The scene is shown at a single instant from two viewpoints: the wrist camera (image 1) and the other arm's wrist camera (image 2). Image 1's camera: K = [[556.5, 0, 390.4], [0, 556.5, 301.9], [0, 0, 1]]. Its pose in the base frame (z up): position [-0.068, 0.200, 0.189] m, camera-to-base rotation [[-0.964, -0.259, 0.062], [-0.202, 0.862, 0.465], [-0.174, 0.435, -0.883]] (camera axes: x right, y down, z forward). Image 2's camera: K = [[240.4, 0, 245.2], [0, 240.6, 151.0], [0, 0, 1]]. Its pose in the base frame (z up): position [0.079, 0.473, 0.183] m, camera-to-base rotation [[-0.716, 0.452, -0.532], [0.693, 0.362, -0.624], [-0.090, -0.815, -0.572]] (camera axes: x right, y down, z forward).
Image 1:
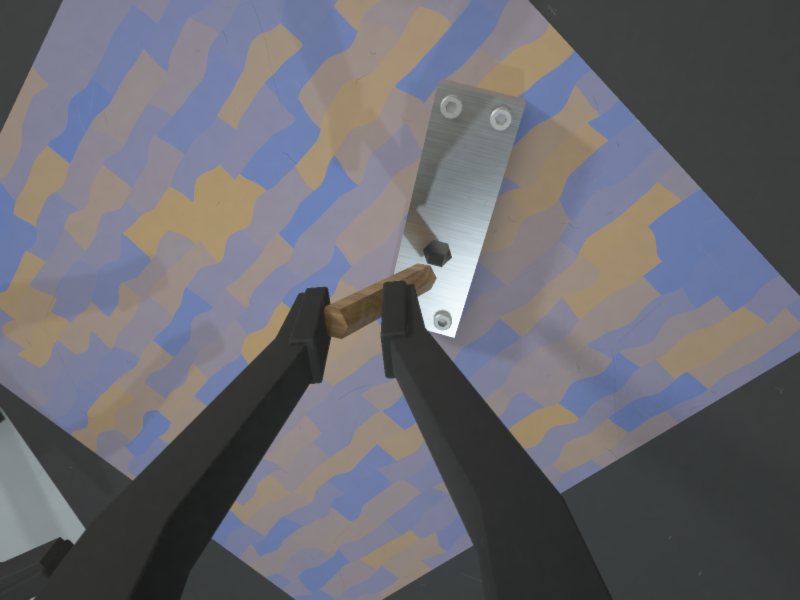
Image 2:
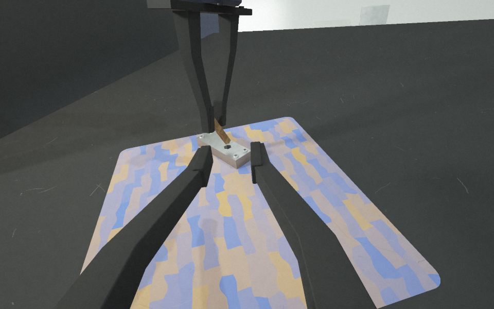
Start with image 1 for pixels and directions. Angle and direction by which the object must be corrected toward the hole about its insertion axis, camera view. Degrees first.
16.9° clockwise
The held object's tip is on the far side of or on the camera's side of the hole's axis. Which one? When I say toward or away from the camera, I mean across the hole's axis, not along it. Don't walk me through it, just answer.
Far side
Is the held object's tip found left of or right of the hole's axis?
Left
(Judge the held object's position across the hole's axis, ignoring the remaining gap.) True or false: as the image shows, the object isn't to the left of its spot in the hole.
False
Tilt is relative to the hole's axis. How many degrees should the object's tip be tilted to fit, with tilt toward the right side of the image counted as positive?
-24.8°
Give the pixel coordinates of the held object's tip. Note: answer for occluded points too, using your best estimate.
[424, 276]
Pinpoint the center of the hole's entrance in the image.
[437, 253]
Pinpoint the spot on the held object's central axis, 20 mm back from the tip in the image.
[387, 295]
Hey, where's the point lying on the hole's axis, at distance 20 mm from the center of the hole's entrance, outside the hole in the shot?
[430, 277]
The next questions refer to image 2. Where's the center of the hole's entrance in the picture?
[227, 146]
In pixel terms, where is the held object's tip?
[227, 141]
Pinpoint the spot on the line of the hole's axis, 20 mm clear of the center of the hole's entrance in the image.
[225, 133]
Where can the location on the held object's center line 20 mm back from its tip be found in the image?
[219, 131]
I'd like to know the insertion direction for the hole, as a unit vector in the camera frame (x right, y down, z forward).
[0.09, 0.82, 0.57]
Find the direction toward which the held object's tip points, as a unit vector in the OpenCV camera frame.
[0.37, 0.54, 0.75]
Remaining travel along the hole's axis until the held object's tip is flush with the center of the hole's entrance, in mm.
11 mm
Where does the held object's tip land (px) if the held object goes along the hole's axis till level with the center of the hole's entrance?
[228, 148]
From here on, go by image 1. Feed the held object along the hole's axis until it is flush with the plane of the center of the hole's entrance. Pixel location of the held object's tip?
[428, 263]
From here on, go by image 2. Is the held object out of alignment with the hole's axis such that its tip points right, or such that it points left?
Right
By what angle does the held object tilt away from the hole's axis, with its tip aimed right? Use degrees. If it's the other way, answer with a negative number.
+19.3
